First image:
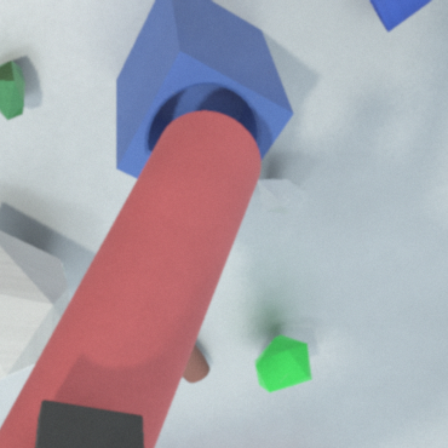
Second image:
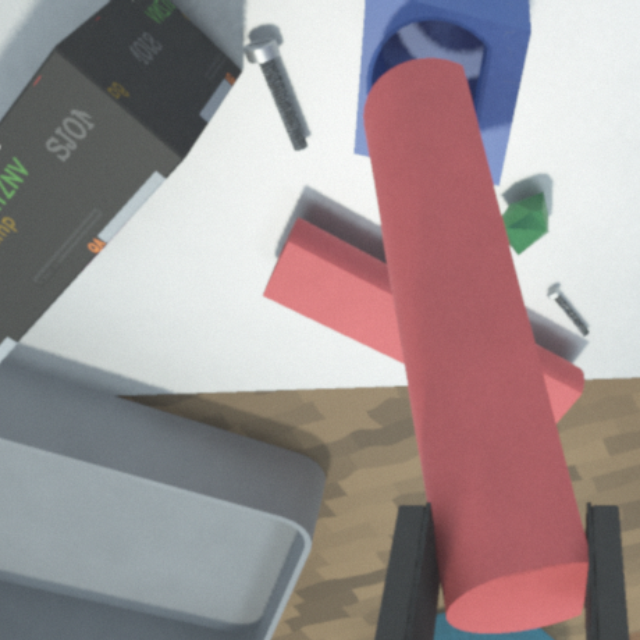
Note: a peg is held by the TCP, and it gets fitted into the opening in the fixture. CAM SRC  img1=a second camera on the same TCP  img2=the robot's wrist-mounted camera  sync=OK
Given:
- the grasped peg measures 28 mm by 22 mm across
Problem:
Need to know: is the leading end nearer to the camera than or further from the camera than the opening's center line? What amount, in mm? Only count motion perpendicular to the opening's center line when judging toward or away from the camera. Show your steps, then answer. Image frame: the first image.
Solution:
The first image: leading end at (208, 162), opening at (202, 142)
The second image: leading end at (429, 118), opening at (438, 95)
Let g be the gap along the axis, d the offset away from the first image's camera, and s the offset to the right in the first image
s ≈ 0.5 mm
In the first image it looks 5.1 mm out along the axis: 0.45 g + 0.89 d = 5.1
In the second image it looks 4.8 mm out along the axis: 0.34 g - 0.64 d - 0.69 s = 4.8
Solving: g = 13.3 mm, d = -1.0 mm
Answer: 1.0 mm nearer
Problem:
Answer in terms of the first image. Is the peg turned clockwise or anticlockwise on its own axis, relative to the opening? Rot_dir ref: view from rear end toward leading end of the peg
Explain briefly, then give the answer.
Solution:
Across its leading end, its midline runs from (159, 142) to (257, 181)
Matched to the opening, that would run from (163, 132) to (251, 191)
So it's rolled about 14° anticlockwise
Answer: anticlockwise
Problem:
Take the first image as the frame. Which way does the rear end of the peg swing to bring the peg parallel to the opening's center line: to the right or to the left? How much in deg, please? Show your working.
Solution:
Leading end at (208, 162)
50 mm back along its center line: (149, 286)
If it were straight, that would be at (228, 275)
The difference has a component of 80.2 px to the left
At about 4.58 px/mm, that's 80.2 / 4.58 = 17.5 mm
Its rear end leans asin(17.5 / 50) = 20° that way, so its leading end points to the right
Answer: 20 deg right
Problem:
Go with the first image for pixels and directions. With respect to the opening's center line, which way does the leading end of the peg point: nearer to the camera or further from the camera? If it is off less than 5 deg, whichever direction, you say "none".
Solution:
none
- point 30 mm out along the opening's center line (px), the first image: (212, 199)
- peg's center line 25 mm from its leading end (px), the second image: (447, 201)
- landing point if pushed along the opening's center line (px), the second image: (433, 96)
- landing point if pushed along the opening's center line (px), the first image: (203, 138)
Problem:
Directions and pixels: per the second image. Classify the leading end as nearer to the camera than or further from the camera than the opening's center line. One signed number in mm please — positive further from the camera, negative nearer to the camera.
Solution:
0.3
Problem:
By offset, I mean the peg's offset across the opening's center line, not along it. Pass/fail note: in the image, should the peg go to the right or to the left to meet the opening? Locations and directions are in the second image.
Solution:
To the right
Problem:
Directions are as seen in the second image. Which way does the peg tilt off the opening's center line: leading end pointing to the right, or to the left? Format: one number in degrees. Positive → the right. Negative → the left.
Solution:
-14
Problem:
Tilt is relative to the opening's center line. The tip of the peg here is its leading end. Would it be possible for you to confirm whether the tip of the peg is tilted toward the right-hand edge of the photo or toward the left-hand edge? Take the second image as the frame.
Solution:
It is tilted toward the left-hand edge.
